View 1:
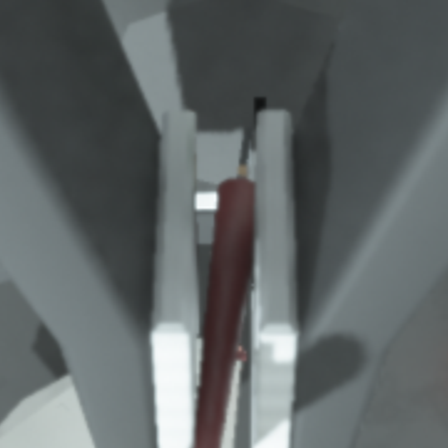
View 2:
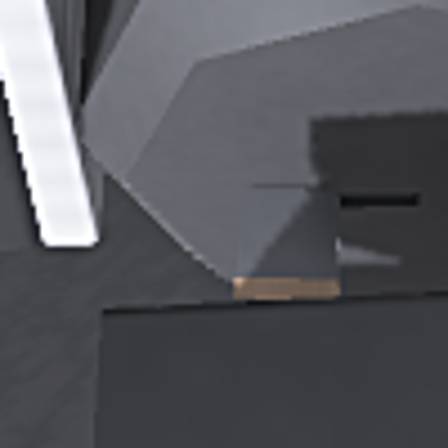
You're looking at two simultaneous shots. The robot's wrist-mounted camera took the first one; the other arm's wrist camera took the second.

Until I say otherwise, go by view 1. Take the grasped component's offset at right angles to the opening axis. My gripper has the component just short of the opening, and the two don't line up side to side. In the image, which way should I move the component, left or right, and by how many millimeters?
Right, 1.0 mm
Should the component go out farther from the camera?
No
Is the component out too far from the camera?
Yes
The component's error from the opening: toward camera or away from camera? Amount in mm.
Away from camera, 2.8 mm.
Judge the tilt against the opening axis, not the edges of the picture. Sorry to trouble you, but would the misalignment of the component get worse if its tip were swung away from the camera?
No
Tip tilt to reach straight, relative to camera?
2° away from the camera.
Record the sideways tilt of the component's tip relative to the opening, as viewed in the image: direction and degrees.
Right, 6°
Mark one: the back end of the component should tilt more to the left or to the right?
right
